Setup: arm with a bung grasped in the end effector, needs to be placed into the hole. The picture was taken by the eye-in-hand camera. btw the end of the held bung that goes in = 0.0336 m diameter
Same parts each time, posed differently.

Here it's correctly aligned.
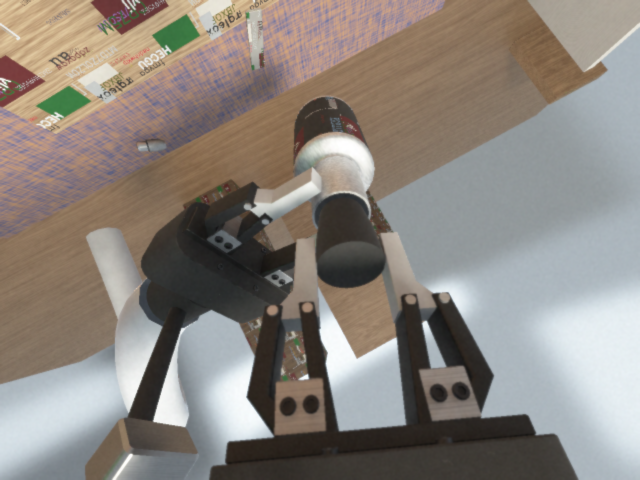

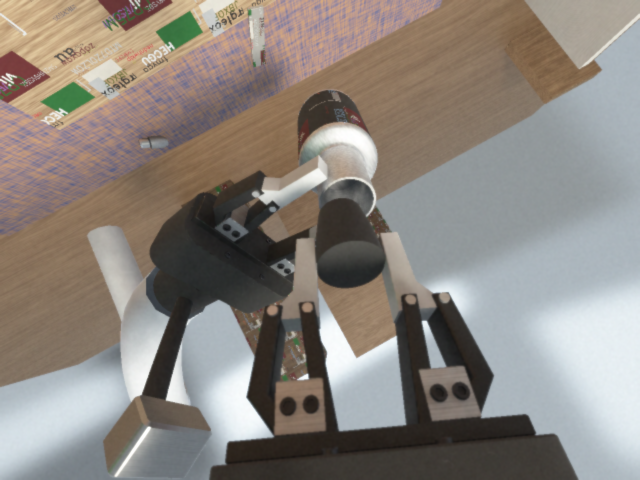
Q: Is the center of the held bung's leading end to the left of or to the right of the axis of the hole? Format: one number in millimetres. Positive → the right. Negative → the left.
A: -6.3
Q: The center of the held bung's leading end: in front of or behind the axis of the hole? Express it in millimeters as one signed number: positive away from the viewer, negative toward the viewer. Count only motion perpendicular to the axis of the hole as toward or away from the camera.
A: 2.0
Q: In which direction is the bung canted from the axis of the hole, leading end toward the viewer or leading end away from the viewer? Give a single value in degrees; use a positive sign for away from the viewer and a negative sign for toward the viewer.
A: 0
